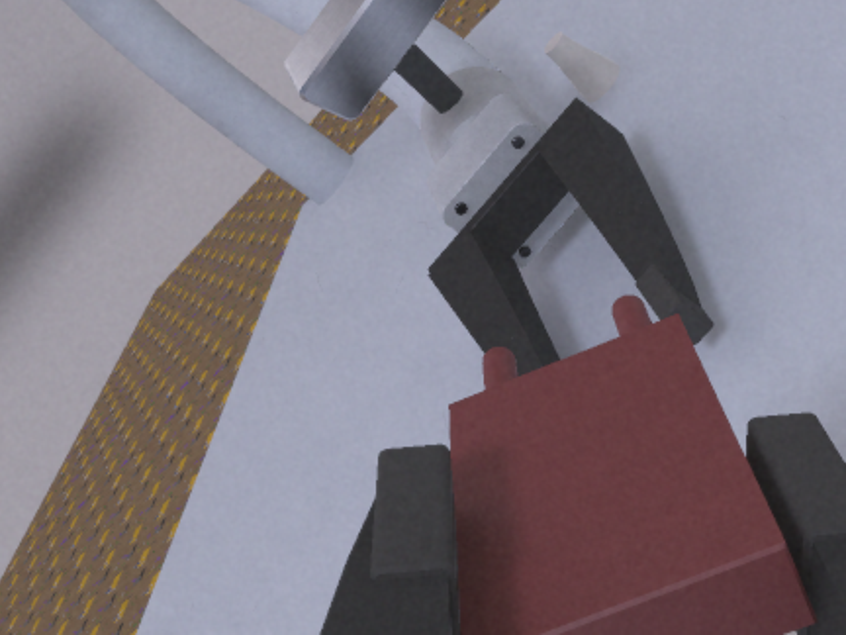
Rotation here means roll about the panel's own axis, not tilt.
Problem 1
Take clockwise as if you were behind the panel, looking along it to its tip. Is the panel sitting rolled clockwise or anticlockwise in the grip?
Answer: Anticlockwise
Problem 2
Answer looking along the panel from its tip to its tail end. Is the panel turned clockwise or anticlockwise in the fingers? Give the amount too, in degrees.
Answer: Clockwise, 19.2°
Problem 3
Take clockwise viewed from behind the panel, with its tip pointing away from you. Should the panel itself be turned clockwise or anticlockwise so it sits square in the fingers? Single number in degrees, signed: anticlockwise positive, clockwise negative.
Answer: -19.2
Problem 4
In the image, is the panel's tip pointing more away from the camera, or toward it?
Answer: Away
